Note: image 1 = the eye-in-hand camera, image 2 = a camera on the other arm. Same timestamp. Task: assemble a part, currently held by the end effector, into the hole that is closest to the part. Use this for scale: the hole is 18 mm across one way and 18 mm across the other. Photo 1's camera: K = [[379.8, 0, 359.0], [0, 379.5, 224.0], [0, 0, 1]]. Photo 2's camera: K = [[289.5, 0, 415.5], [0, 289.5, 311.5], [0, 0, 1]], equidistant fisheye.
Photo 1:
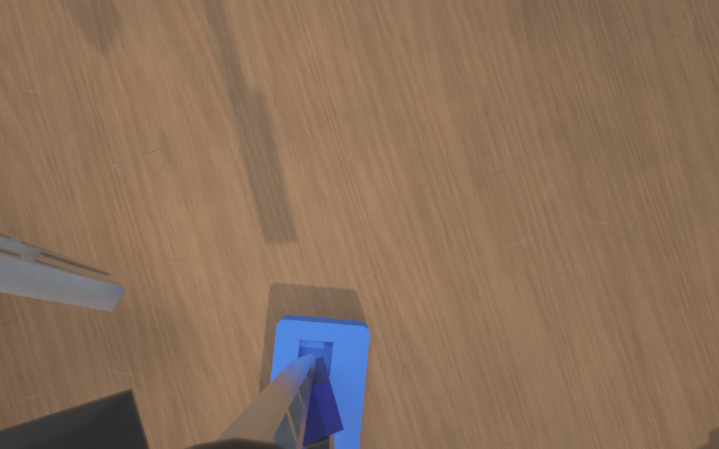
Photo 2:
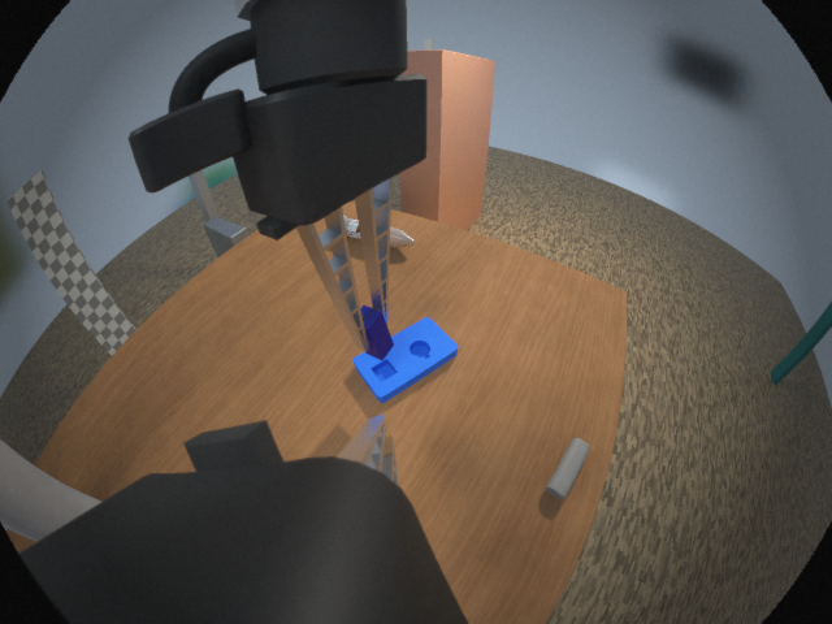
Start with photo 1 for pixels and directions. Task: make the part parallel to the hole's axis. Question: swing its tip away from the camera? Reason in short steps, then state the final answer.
Tip at (309, 381)
30 mm back along its center line: (311, 403)
If it were straight, that would be at (303, 413)
The difference has a component of 10.5 px towards the camera
At about 2.74 px/mm, that's 10.5 / 2.74 = 3.8 mm
Its tail end leans asin(3.8 / 30) = 7° that way, so its tip points away from the camera
Final answer: No
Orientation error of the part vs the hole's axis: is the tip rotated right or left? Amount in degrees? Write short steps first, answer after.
Tip at (309, 381)
30 mm back along its center line: (311, 403)
If it were straight, that would be at (303, 413)
The difference has a component of 6.1 px right
At about 2.7 px/mm, that's 6.1 / 2.7 = 2.3 mm
Its tail end leans asin(2.3 / 30) = 4° that way, so its tip points left
Final answer: Left, 4°
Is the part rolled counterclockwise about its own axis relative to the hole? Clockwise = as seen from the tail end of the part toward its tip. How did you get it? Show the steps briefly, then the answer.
Across its tip, its midline runs from (290, 388) to (328, 375)
Matched to the hole, that would run from (290, 380) to (329, 382)
So it's rolled about 23° counterclockwise
Final answer: Yes
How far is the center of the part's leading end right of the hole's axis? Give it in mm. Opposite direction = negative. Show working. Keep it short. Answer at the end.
Tip at (309, 381), hole at (314, 357)
Gap along the axis ≈ 33.4 mm
Pushed straight in, it lands at (314, 357)
Its miss has a component of 0.1 px right
Scale that way ≈ 1.86 px/mm
Offset = 0.1 / 1.86 = 0.1 mm
Final answer: 0.1
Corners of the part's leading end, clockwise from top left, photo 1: (285, 369), (322, 356), (333, 393), (296, 408)
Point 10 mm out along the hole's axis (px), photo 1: (313, 364)
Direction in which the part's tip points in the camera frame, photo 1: [-0.15, 0.13, 0.98]
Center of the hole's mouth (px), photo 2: (384, 370)
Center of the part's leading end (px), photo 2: (379, 349)
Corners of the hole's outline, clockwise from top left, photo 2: (370, 368), (386, 358), (397, 372), (381, 382)
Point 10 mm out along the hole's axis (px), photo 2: (382, 364)
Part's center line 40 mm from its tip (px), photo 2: (365, 317)
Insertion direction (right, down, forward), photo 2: [0.01, 0.68, 0.74]
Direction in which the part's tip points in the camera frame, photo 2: [0.16, 0.67, 0.73]
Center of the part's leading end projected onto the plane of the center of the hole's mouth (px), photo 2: (384, 370)
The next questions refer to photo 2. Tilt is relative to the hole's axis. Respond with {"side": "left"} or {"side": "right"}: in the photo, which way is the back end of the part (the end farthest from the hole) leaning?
{"side": "left"}
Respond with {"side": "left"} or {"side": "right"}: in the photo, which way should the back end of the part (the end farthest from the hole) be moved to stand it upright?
{"side": "right"}
